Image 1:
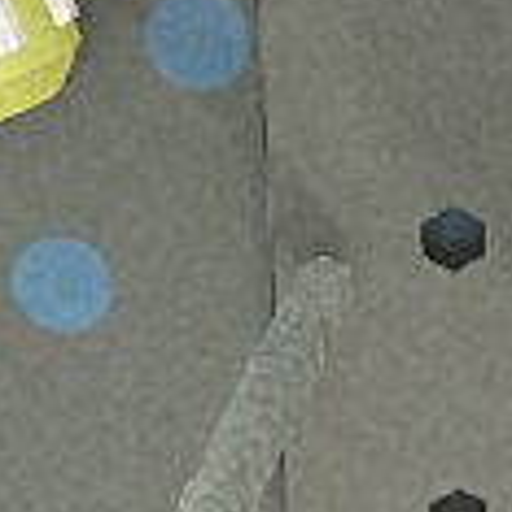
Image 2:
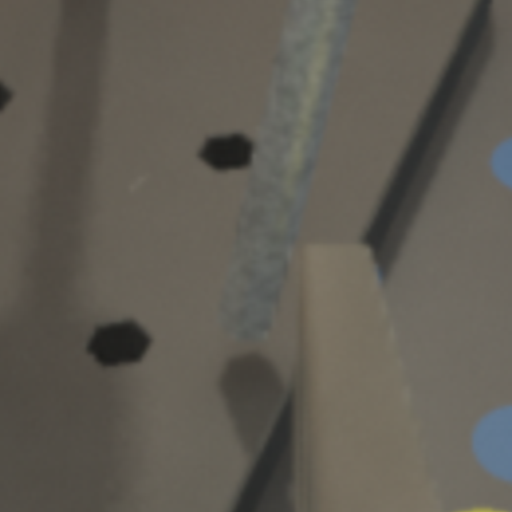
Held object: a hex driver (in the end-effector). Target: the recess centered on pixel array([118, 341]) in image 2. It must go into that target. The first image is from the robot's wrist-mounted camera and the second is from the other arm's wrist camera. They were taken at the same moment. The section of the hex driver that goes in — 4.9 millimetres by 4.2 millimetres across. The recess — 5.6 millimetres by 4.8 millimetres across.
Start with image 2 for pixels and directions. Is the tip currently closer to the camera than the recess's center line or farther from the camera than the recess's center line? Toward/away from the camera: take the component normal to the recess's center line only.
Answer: closer
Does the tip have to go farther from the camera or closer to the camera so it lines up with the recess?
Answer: farther
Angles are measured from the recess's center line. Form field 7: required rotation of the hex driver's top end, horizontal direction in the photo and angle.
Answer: Left, 13°
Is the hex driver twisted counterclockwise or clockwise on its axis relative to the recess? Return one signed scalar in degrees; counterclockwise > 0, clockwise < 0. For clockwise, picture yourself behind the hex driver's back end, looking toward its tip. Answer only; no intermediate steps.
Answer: 1
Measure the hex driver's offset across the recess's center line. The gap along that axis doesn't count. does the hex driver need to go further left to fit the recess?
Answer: yes
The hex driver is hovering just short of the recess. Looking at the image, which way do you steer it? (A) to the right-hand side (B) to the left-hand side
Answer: B
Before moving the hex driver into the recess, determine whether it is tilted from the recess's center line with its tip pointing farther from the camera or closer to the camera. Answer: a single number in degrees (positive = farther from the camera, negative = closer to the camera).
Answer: -3
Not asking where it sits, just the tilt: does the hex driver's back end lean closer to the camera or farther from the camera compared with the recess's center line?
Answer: farther
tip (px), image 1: (327, 280)
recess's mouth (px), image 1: (453, 240)
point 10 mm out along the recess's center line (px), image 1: (453, 276)
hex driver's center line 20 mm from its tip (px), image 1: (270, 397)
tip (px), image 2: (244, 325)
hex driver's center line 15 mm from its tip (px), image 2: (279, 179)
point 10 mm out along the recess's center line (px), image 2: (109, 252)
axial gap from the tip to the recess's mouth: 2.9 mm
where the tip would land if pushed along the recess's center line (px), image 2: (245, 350)
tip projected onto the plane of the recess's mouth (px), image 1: (328, 270)
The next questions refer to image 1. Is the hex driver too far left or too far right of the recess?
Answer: left
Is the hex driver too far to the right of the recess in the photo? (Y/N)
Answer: N
